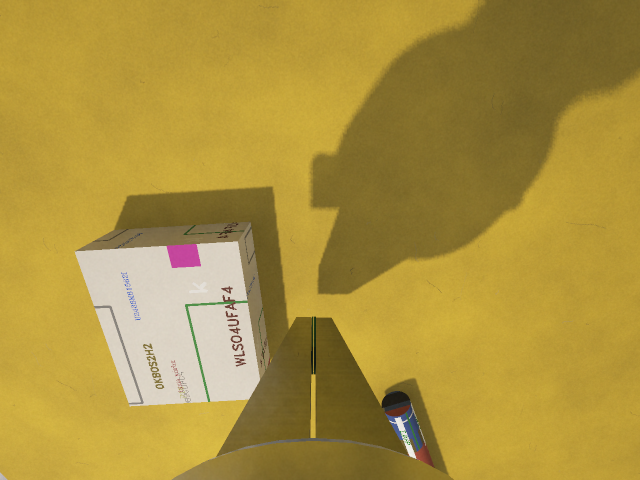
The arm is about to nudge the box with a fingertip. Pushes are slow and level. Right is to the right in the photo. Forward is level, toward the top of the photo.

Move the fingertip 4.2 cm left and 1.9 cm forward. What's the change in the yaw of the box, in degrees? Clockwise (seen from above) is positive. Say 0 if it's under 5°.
-18
